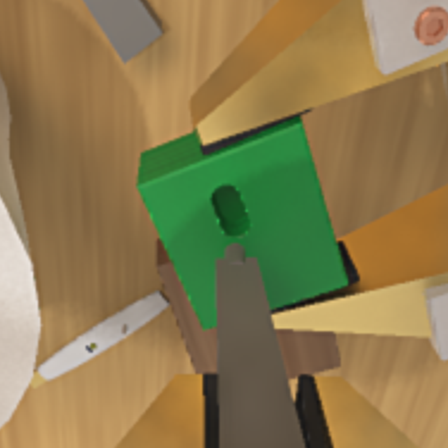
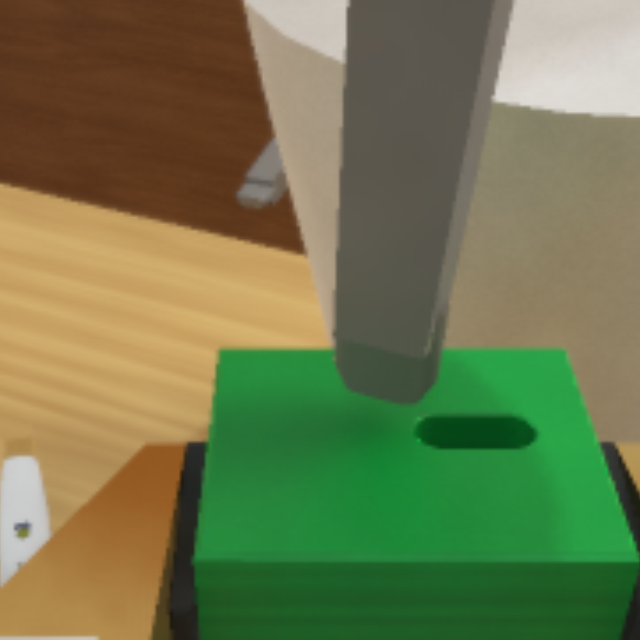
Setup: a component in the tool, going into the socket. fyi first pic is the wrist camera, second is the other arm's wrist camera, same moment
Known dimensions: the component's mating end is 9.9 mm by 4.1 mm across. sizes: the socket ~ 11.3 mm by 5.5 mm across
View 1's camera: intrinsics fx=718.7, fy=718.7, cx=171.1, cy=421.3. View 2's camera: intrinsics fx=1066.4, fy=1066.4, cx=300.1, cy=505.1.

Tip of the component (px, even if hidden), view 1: (233, 260)
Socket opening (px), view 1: (230, 212)
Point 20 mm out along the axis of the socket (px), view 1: (234, 267)
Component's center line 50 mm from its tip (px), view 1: (253, 419)
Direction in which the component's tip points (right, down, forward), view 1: [0.01, -0.64, 0.77]
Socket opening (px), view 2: (475, 430)
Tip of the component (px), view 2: (382, 389)
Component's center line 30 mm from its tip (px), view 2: (425, 63)
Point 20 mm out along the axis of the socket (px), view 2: (500, 230)
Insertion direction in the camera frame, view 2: [0.00, 0.77, 0.64]
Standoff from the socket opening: 2.8 mm
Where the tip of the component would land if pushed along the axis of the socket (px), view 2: (380, 414)
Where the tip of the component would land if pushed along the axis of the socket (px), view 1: (233, 253)
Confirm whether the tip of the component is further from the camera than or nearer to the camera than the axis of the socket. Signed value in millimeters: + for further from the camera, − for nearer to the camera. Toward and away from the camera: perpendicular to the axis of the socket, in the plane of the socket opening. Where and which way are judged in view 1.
9.0
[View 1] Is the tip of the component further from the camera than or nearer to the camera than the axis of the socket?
Further
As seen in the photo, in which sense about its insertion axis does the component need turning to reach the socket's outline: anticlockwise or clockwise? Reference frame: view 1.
anticlockwise
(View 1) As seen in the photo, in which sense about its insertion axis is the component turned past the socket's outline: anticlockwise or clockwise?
clockwise
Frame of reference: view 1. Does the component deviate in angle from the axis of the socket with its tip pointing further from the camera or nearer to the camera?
Further
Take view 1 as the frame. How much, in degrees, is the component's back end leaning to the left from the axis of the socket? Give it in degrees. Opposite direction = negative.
-1
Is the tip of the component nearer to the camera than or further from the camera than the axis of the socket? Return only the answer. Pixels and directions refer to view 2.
Further
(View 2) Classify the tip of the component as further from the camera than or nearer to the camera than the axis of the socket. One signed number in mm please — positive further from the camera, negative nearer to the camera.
1.2
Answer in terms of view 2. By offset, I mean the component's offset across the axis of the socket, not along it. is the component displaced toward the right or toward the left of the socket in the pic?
toward the left
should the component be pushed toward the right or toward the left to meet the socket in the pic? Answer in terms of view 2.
toward the right
